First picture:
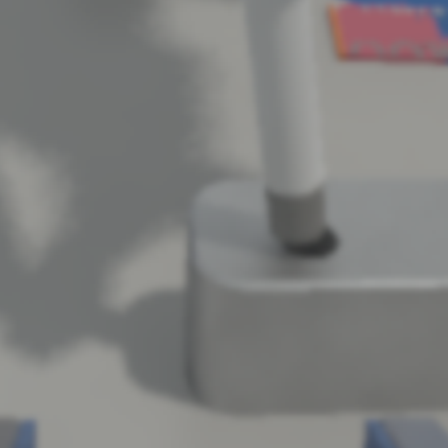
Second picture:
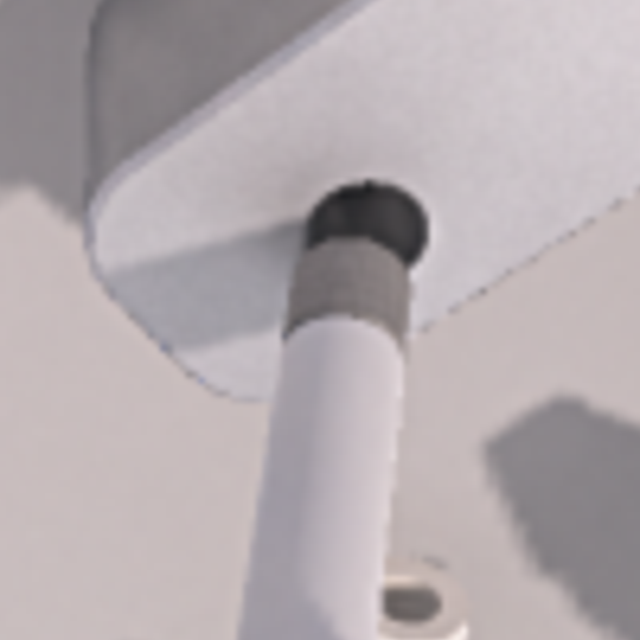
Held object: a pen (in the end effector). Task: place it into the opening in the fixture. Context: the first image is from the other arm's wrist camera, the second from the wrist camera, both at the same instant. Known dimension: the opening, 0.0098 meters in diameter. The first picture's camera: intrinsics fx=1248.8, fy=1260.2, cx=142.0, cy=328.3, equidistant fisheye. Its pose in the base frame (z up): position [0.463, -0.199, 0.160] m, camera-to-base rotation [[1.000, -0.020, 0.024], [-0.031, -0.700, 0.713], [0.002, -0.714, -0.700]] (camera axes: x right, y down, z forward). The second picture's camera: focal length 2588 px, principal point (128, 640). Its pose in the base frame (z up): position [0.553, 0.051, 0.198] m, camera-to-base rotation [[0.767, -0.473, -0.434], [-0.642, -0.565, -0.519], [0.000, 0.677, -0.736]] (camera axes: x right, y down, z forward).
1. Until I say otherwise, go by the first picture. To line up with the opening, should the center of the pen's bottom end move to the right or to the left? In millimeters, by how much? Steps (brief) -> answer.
Leading end at (298, 229), opening at (309, 239)
Gap along the axis ≈ 2.9 mm
Pushed straight in, it lands at (296, 243)
Its miss has a component of 12.5 px to the left
Scale that way ≈ 6.18 px/mm
Offset = 12.5 / 6.18 = 2.0 mm
So: 2.0 mm right

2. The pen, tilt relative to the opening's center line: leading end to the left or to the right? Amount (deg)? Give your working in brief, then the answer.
Leading end at (298, 229)
30 mm back along its center line: (282, 68)
If it were straight, that would be at (314, 70)
The difference has a component of 32.1 px to the left
At about 6.89 px/mm, that's 32.1 / 6.89 = 4.7 mm
Its tail end leans asin(4.7 / 30) = 9° that way, so its leading end points to the right
So: 9° right
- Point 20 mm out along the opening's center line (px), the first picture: (321, 138)
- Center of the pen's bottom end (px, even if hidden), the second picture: (352, 279)
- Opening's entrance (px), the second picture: (366, 234)
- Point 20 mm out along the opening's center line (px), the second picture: (385, 391)
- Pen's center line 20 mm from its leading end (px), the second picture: (330, 453)
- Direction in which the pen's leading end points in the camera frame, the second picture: [0.14, -0.72, 0.68]
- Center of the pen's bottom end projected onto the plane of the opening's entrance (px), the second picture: (349, 258)

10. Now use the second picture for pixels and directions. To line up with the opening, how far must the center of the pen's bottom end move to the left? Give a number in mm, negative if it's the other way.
-1.5

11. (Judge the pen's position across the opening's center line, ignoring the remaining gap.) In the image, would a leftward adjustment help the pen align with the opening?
No
